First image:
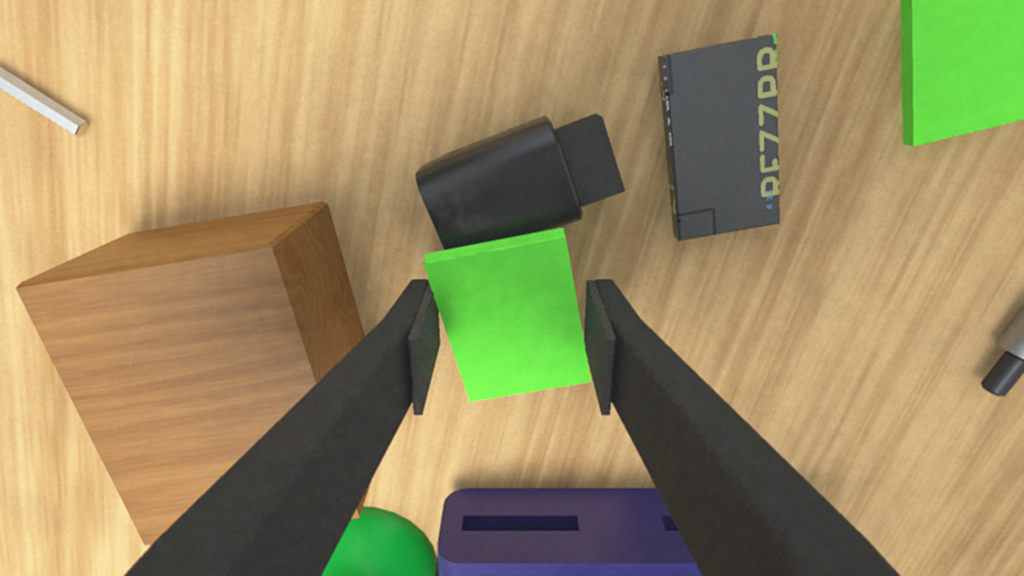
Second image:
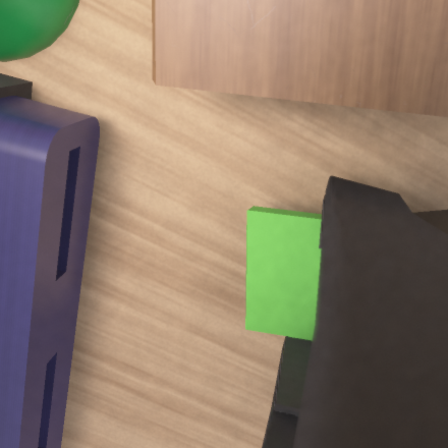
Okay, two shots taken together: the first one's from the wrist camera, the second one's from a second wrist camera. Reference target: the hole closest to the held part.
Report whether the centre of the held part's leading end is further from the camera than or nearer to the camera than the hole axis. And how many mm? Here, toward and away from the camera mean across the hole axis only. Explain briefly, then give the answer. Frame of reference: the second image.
The second image: leading end at [248, 269], hole at [67, 215]
The first image: leading end at [529, 386], hole at [520, 523]
Let g be the gap along the axis, d the offset away from the second image's camera, and s the offset downward in the second image
s ≈ 1.8 mm
In the second image it looks 37.2 mm out along the axis: 0.94 g + 0.33 d = 37.2
In the first image it looks 1.9 mm across the axis (right is positive): 0.39 d + 0.92 s = 1.9
Solving: g = 39.4 mm, d = 0.6 mm
So: 0.6 mm further
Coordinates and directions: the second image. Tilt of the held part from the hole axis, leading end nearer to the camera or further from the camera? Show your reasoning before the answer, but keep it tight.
If it were straight, the held part would be seen about 87° from end-on
It's seen about 71° from end-on
Its back end leans 87 - 71 = 16° nearer to the camera, so its leading end points further from the camera
So: Further
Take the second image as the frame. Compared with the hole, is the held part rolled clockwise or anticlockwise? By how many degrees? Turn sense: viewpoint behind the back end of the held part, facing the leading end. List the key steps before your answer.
Across its leading end, its midline runs from [248, 325] to [249, 207]
Matched to the hole, that would run from [248, 325] to [249, 207]
So it's rolled about 0°
So: 0°
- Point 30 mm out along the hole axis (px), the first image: [520, 421]
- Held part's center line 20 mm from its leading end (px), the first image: [511, 317]
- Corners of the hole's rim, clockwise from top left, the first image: [463, 515], [577, 515], [579, 530], [461, 530]
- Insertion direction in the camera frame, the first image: [0.00, 0.93, 0.36]
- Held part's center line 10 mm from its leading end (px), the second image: [293, 275]
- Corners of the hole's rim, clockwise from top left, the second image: [69, 150], [80, 145], [66, 271], [55, 281]
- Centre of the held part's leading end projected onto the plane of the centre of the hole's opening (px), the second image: [66, 223]
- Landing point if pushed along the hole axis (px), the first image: [528, 523]
